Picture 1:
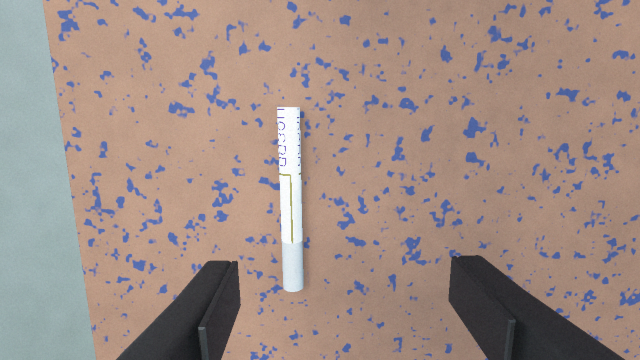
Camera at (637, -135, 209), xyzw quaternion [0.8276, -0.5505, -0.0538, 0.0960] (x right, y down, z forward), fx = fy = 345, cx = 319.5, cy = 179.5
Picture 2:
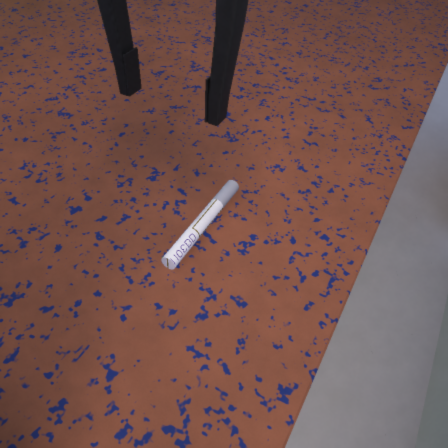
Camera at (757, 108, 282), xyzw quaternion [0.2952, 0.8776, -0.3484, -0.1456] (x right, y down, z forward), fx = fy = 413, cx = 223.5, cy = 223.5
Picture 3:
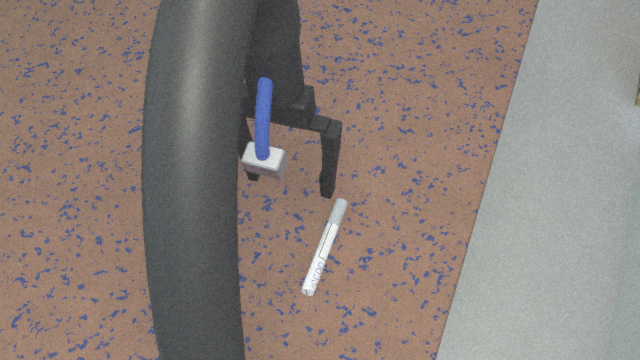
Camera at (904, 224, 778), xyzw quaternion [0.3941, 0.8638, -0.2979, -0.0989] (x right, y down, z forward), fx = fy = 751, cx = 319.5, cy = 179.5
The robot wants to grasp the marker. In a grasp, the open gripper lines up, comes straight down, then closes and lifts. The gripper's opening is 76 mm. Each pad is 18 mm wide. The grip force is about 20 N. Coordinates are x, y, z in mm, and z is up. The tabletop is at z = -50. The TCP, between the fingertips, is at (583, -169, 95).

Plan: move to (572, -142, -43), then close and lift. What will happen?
It's held firmly, and lifts cleanly.

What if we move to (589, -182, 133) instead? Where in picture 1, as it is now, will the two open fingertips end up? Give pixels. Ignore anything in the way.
(262, 357) and (559, 350)

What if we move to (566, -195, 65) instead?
(292, 300) and (456, 296)

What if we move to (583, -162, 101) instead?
(215, 283) and (436, 278)

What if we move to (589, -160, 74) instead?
(234, 238) and (416, 234)
